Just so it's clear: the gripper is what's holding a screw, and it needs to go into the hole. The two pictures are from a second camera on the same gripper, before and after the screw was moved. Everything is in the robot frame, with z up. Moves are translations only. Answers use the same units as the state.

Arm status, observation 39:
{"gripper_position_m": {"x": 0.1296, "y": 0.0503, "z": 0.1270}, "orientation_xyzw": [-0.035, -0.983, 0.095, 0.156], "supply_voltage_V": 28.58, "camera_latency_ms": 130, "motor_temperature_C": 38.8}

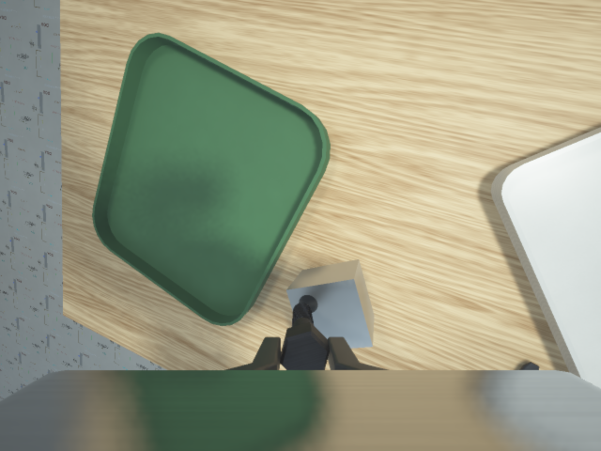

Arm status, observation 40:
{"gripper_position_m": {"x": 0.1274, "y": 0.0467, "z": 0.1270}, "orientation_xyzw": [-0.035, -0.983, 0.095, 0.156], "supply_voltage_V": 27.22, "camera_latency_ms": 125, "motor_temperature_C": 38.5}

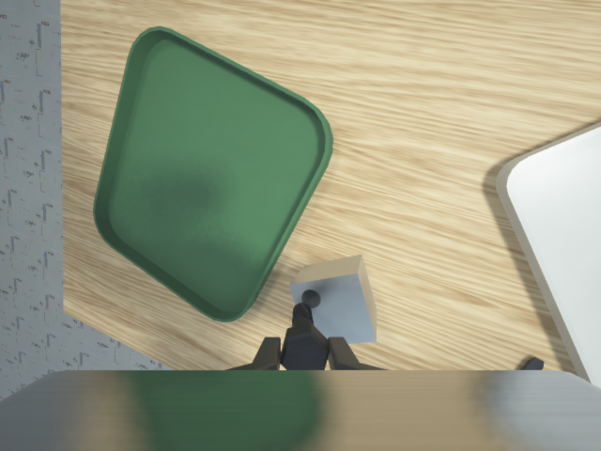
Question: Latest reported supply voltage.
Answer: 27.22 V
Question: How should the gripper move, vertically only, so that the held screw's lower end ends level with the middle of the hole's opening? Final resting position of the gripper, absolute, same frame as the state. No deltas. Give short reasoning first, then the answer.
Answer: Now at {"x": 0.1274, "y": 0.0467, "z": 0.1270}
Move by {"x": 0.0000, "y": 0.0000, "z": -0.0037}
x: 0.1274 + 0.0000 = 0.1274
y: 0.0467 + 0.0000 = 0.0467
z: 0.1270 - 0.0037 = 0.1233
=> {"x": 0.1274, "y": 0.0467, "z": 0.1233}
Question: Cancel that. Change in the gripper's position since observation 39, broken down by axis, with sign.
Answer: {"x": -0.0022, "y": -0.0036, "z": 0.0000}
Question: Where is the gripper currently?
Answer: {"x": 0.1274, "y": 0.0467, "z": 0.1270}
